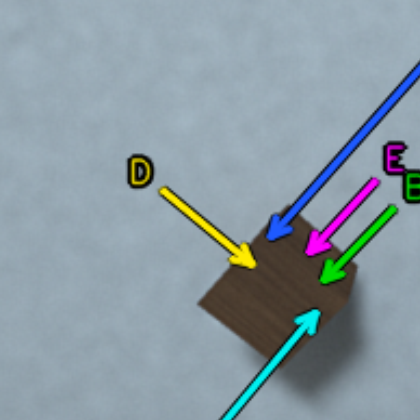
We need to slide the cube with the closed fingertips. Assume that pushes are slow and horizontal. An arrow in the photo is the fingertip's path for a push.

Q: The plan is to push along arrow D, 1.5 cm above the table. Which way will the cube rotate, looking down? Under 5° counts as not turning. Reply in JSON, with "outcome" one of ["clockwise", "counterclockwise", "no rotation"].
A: {"outcome": "no rotation"}
